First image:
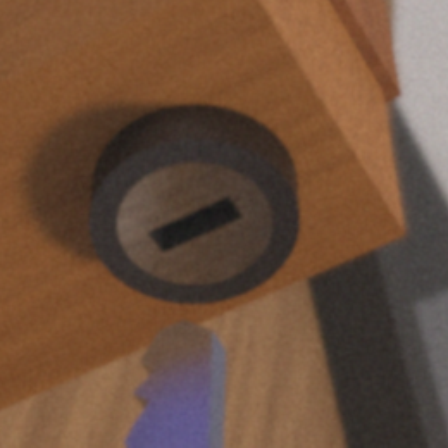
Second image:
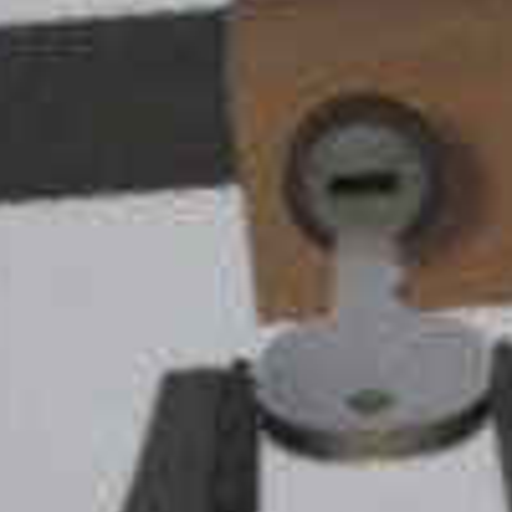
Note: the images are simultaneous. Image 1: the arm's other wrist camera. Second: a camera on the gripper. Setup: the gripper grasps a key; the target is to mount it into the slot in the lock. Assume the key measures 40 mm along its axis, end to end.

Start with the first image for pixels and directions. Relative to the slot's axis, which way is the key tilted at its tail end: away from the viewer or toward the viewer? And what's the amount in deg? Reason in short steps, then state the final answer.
Tip at (177, 335)
10 mm back along its center line: (172, 418)
If it were straight, that would be at (176, 427)
The difference has a component of 9.0 px toward the viewer
At about 9.69 px/mm, that's 9.0 / 9.69 = 0.9 mm
Its tail end leans asin(0.9 / 10) = 5° that way, so its tip points away from the viewer
=> Toward, 5°
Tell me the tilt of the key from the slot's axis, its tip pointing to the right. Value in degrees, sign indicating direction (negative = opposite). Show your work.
Tip at (177, 335)
10 mm back along its center line: (172, 418)
If it were straight, that would be at (176, 427)
The difference has a component of 3.9 px to the left
At about 13.44 px/mm, that's 3.9 / 13.44 = 0.3 mm
Its tail end leans asin(0.3 / 10) = 2° that way, so its tip points to the right
=> 2
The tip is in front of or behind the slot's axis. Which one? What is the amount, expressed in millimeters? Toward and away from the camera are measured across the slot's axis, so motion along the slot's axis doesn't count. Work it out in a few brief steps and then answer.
The first image: tip at (177, 335), slot at (195, 224)
The second image: tip at (375, 233), slot at (363, 184)
Let g be the gap along the axis, d the offset away from the first image's camera, and s the offset to the right in the first image
s ≈ -1.3 mm
In the first image it looks 8.8 mm out along the axis: 0.63 g + 0.78 d + 0.01 s = 8.8
In the second image it looks 5.1 mm out along the axis: 0.3 g - 0.86 d - 0.41 s = 5.1
Solving: g = 14.4 mm, d = -0.3 mm
=> In front, 0.3 mm
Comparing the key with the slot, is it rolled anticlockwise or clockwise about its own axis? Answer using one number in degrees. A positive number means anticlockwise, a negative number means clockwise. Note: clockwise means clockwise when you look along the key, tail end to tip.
-1
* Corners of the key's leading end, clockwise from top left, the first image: (158, 330), (183, 319), (197, 340), (172, 350)
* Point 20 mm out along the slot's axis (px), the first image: (194, 388)
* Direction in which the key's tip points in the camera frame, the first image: [-0.06, -0.43, 0.90]
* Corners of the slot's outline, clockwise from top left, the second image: (327, 175), (398, 169), (400, 193), (329, 198)
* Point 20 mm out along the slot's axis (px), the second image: (364, 244)
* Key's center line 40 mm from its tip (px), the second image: (374, 441)
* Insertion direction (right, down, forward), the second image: [-0.01, -0.37, 0.93]
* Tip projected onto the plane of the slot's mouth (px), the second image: (373, 191)
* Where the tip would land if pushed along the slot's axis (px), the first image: (179, 221)
